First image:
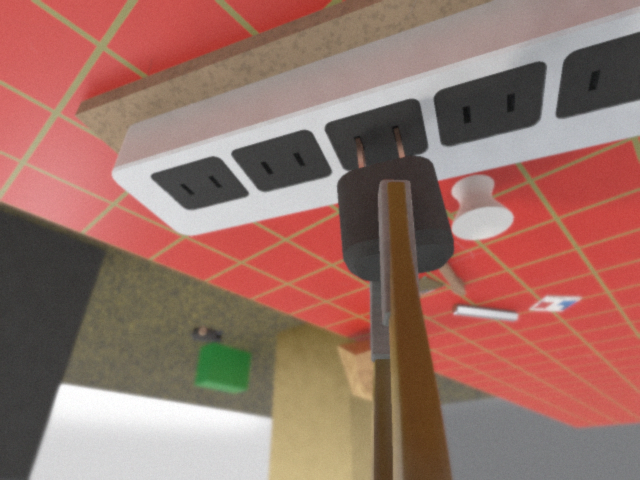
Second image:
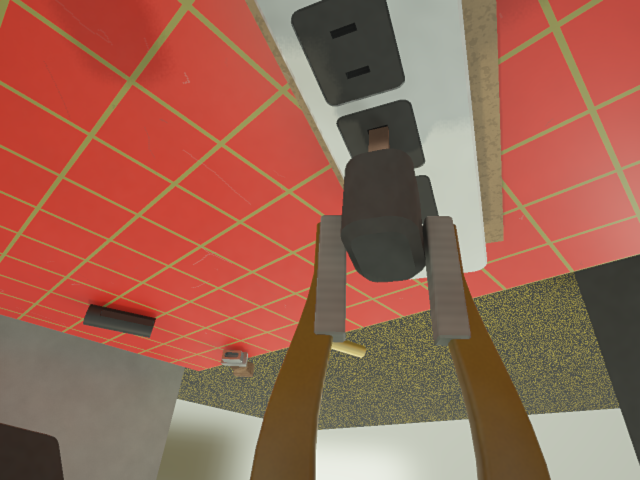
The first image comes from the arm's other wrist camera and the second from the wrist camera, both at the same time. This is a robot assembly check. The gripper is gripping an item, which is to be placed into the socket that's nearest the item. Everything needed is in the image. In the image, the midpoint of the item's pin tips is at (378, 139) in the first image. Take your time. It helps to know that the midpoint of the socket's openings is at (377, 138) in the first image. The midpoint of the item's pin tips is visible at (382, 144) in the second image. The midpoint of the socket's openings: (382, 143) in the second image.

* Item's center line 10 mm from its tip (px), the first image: (382, 161)

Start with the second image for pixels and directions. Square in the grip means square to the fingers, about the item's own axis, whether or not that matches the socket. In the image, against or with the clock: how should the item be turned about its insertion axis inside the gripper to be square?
with the clock

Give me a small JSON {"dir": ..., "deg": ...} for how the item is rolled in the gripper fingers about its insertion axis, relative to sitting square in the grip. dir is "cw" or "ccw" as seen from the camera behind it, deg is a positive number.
{"dir": "ccw", "deg": 15.8}

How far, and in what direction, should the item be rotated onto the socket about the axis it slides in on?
3.2 degrees counterclockwise

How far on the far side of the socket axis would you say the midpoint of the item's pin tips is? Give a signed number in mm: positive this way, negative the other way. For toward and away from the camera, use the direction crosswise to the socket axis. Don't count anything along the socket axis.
0
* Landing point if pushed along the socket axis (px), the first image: (378, 138)
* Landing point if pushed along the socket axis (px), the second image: (382, 143)

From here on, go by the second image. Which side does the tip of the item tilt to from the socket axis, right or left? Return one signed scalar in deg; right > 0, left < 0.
0.6

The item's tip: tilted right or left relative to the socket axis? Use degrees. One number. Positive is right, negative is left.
0.6
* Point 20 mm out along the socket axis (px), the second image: (384, 187)
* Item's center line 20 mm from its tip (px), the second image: (383, 186)

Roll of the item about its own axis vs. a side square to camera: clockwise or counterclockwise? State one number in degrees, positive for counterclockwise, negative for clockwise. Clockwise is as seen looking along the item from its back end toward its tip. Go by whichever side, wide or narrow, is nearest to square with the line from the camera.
10.5

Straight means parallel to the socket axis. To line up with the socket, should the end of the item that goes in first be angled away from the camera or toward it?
toward

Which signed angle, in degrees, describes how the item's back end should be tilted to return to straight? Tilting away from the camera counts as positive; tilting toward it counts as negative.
+2.8°
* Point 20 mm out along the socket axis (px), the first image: (382, 184)

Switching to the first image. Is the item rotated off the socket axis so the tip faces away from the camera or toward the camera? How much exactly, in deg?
0.5° away

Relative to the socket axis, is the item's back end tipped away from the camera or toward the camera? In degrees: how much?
0.5° toward

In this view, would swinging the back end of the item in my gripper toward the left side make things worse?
No
